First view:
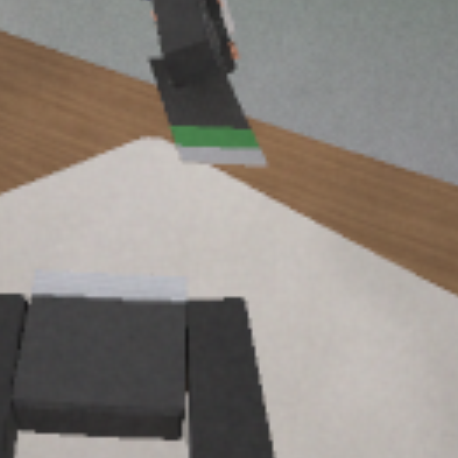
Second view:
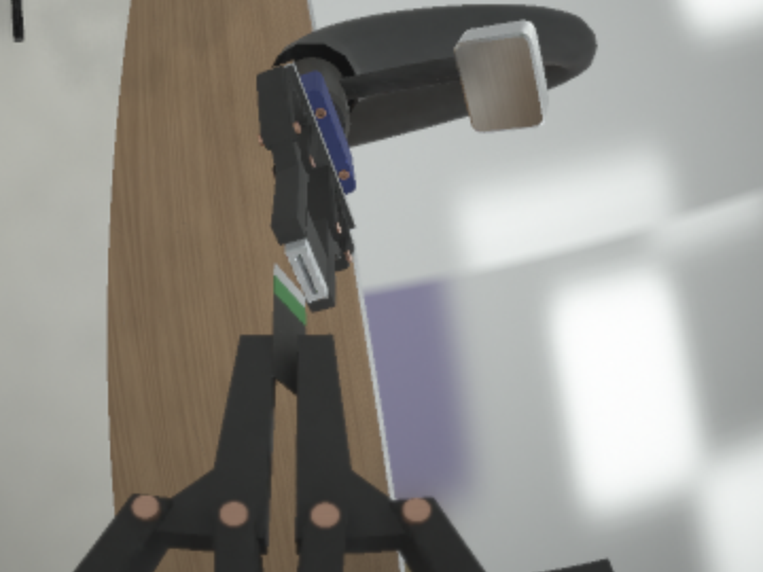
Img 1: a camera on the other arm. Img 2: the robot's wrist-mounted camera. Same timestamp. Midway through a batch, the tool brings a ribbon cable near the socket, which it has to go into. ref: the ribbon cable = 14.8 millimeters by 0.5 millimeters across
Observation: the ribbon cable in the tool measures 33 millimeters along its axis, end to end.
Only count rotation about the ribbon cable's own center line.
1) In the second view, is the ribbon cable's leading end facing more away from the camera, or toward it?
away

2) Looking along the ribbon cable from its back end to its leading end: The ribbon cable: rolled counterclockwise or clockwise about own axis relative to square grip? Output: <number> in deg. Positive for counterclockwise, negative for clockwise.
29.2
